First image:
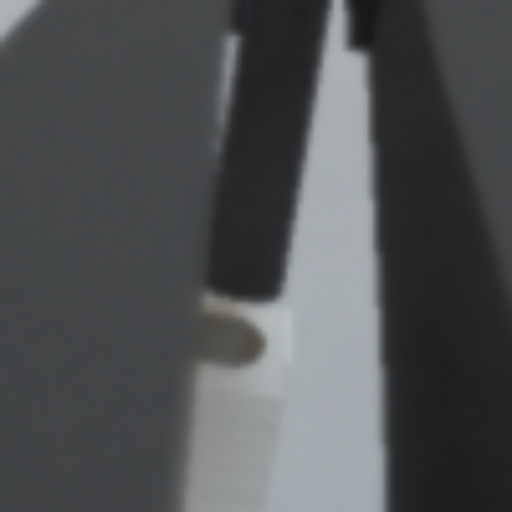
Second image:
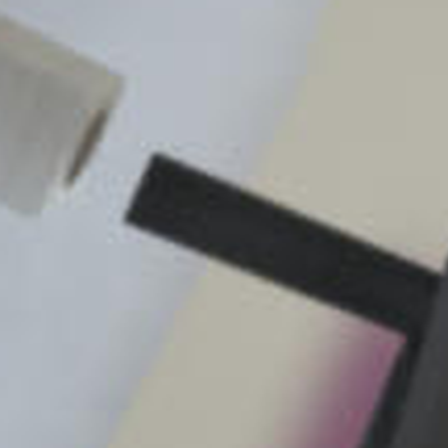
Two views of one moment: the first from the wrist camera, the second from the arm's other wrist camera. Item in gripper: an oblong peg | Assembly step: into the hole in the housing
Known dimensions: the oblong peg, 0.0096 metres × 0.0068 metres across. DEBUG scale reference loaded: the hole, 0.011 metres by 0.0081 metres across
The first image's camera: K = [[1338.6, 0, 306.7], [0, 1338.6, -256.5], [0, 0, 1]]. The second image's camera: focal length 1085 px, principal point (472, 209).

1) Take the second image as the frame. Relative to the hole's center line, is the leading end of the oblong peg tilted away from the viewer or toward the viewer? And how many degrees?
Toward, 10°
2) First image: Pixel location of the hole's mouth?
(218, 339)
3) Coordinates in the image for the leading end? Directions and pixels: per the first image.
(240, 287)
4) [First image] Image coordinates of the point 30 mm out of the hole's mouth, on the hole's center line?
(257, 109)
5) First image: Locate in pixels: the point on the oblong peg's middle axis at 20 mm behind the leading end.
(268, 117)
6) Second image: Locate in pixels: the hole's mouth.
(85, 148)
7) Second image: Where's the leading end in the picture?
(137, 186)
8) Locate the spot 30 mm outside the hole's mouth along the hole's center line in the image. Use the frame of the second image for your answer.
(315, 260)
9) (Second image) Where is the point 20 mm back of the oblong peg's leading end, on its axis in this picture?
(291, 250)
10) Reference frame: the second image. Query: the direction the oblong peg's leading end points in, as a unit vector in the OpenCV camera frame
[-0.87, -0.39, -0.30]
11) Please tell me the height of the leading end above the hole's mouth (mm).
7.2 mm
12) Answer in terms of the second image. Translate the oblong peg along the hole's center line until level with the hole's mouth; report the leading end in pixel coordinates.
(81, 159)
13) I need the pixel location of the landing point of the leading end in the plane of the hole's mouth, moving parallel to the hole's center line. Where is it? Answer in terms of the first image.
(231, 340)
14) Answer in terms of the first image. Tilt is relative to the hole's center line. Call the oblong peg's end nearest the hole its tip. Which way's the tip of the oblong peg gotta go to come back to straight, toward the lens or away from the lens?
Away
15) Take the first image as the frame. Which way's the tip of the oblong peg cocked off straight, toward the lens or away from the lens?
Toward
